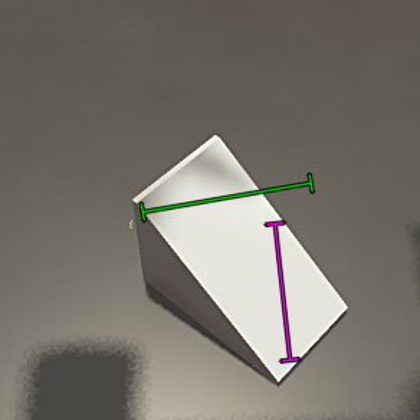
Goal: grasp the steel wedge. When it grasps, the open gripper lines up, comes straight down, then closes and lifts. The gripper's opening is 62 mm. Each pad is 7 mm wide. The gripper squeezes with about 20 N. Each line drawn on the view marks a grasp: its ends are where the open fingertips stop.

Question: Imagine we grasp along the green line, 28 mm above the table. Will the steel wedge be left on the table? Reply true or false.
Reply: true
